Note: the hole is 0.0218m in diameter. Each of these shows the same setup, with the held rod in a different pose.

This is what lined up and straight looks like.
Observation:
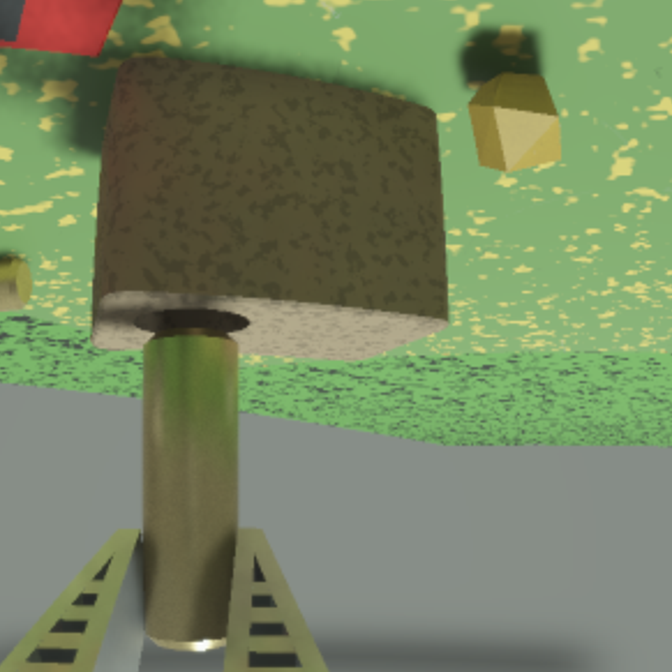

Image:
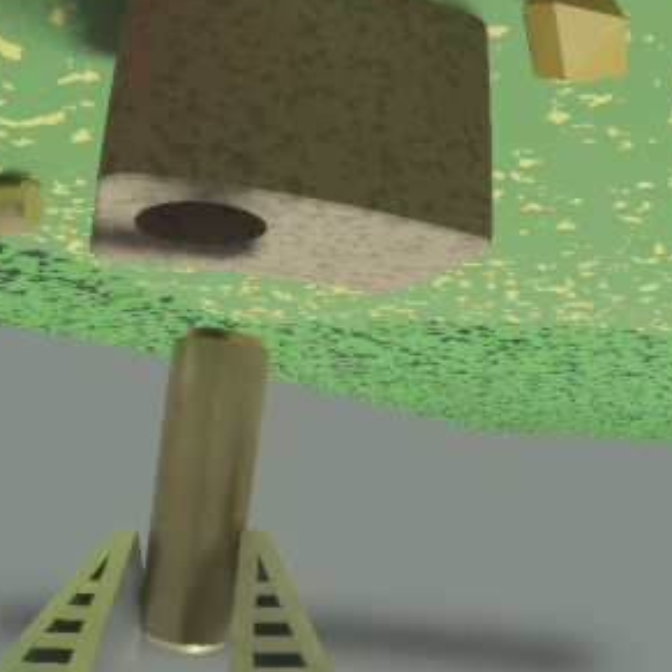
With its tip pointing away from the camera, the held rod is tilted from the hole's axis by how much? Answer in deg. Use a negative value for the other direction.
-3

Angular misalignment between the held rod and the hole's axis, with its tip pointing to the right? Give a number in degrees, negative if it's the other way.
+4

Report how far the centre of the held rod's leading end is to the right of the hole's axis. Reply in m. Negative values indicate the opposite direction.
+0.0055

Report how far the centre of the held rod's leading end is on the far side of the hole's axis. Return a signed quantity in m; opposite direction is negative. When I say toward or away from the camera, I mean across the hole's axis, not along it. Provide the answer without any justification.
+0.0127
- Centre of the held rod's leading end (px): (224, 334)

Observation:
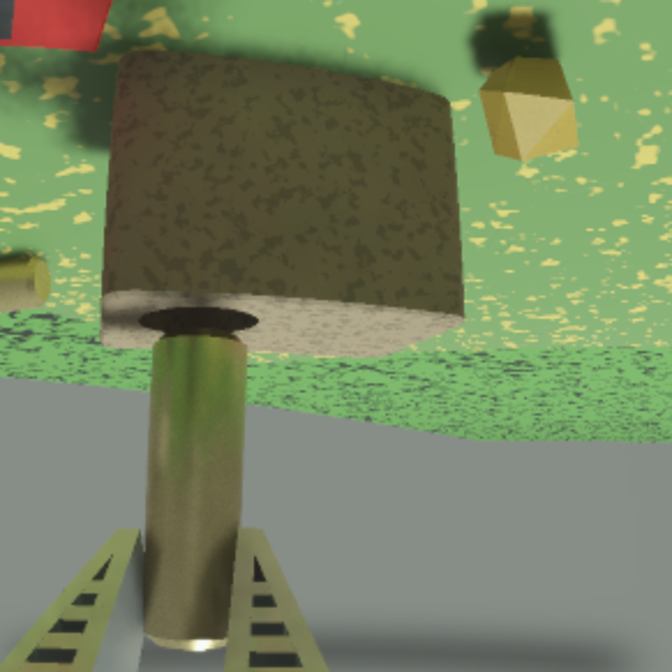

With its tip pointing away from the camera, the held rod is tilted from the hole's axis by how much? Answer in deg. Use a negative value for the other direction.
+1

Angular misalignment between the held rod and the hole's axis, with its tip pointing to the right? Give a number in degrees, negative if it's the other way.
+2

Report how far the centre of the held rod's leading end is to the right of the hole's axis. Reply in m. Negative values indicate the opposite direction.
+0.0006

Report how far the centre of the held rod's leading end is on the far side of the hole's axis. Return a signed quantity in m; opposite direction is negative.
+0.0037
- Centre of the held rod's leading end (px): (201, 336)

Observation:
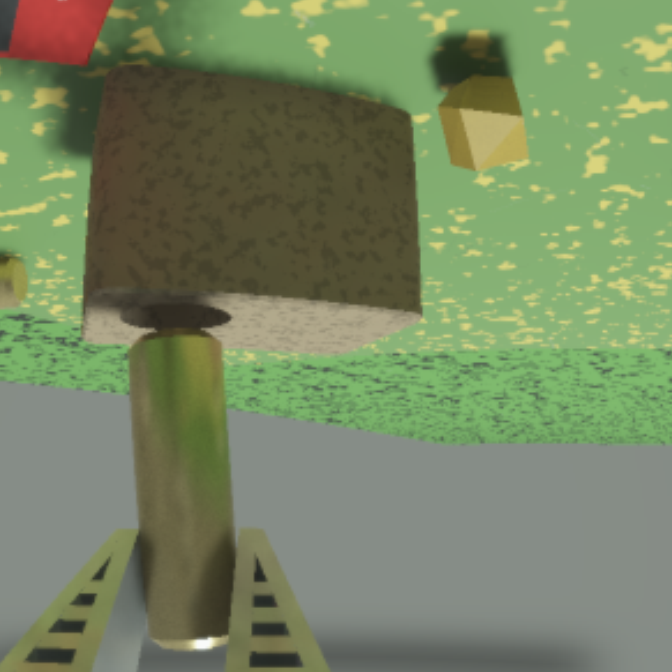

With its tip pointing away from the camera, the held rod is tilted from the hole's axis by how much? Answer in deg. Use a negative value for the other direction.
+2

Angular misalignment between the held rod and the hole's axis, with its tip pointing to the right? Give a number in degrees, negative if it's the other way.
-4

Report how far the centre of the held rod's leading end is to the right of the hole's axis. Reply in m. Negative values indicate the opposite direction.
-0.0002

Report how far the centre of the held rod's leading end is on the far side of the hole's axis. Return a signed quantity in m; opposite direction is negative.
-0.0051
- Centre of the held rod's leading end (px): (174, 337)

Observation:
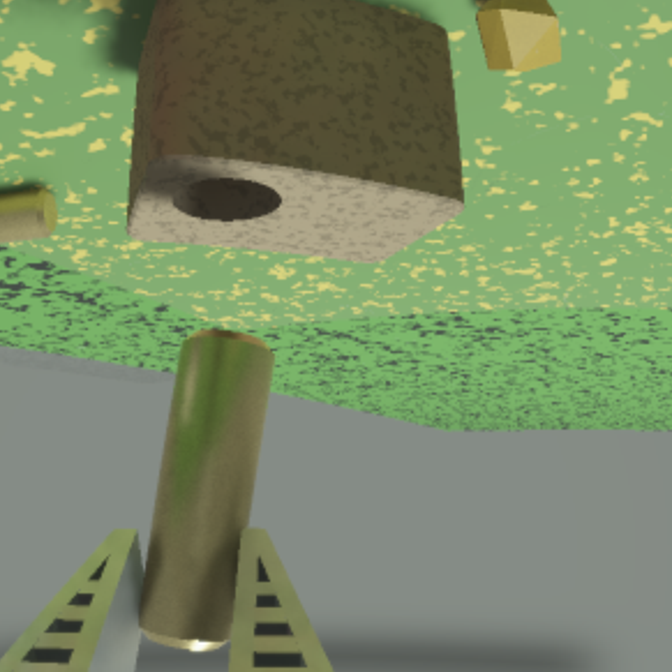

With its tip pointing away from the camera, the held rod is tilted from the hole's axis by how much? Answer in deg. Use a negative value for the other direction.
+2

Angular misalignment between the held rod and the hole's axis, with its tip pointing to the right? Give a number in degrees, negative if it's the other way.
+9

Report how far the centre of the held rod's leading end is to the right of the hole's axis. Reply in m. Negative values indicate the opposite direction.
+0.0011

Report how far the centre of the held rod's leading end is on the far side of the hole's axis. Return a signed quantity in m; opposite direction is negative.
-0.0030
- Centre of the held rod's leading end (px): (230, 339)

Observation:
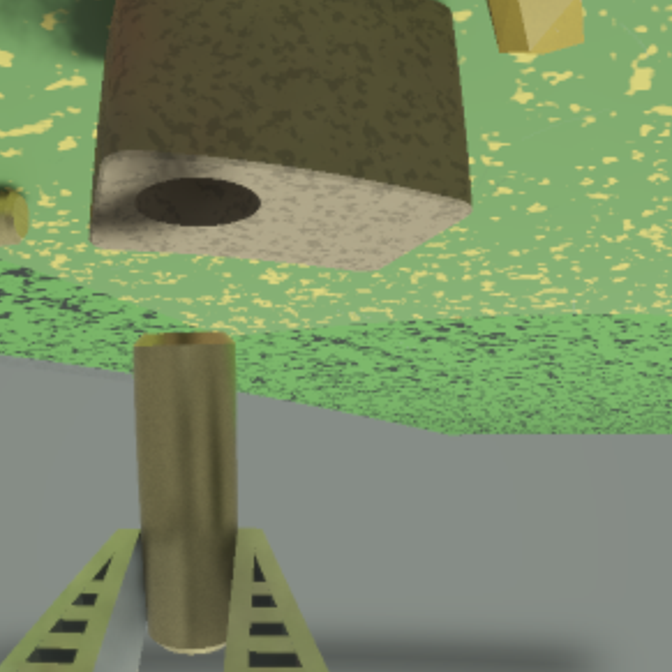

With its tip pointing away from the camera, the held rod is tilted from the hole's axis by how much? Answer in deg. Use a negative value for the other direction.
-13

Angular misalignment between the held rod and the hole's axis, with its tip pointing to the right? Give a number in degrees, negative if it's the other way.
-2

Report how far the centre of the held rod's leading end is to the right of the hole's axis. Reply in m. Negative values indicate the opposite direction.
-0.0018

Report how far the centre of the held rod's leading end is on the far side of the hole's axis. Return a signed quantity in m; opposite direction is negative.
+0.0030
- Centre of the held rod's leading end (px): (184, 332)

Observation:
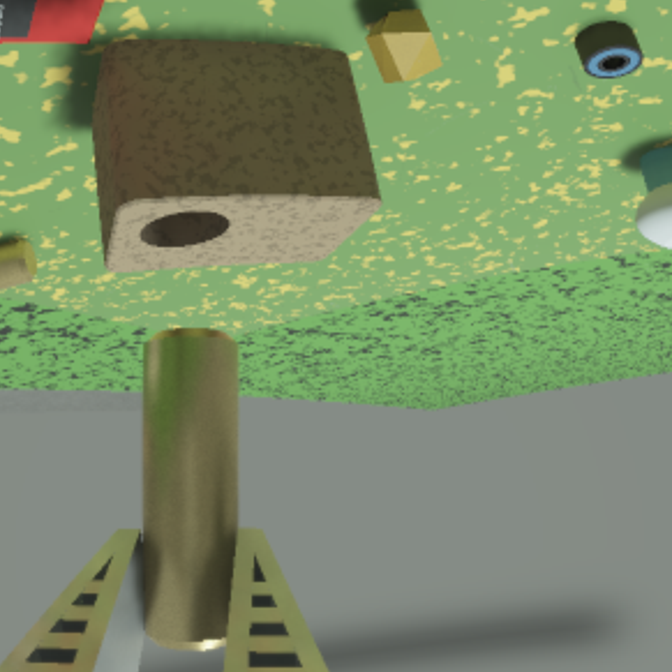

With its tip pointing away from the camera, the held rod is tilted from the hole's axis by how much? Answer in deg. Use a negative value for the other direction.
-1

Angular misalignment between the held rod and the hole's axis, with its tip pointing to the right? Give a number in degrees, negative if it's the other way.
+9

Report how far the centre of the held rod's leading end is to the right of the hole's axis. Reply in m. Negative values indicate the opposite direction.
-0.0016

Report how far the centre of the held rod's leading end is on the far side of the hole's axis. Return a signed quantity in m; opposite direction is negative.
-0.0319
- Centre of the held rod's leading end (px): (191, 336)

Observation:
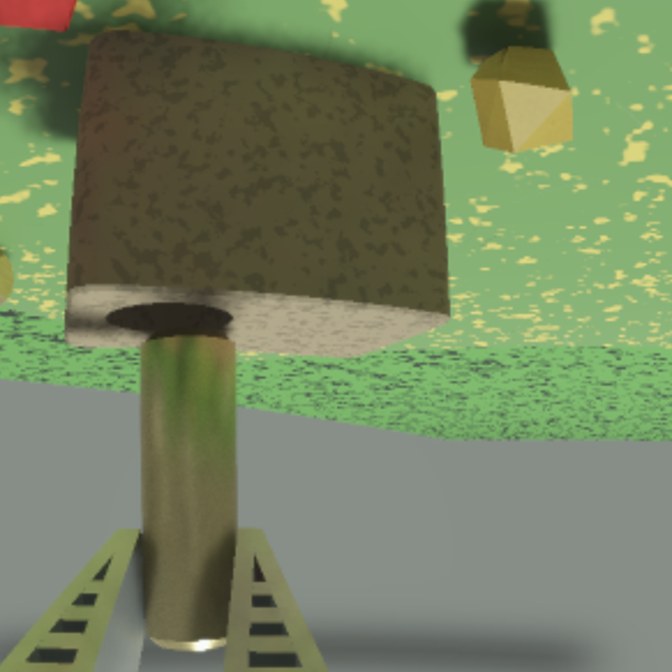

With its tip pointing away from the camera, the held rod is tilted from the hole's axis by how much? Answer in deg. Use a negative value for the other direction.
+1

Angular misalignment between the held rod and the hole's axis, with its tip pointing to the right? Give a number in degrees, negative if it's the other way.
-1

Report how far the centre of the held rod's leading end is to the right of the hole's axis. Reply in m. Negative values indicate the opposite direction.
+0.0034

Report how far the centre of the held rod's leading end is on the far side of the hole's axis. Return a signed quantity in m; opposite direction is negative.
+0.0102
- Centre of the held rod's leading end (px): (188, 336)
